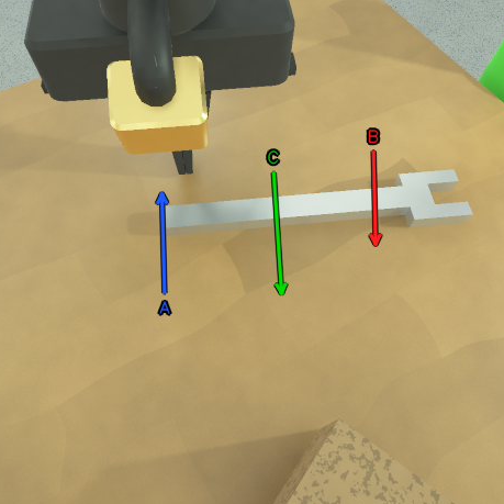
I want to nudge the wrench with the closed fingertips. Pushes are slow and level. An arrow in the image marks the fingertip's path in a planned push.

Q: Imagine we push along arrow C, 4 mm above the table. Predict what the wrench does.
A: It slides, and turns counterclockwise by about 40° (seen from above).
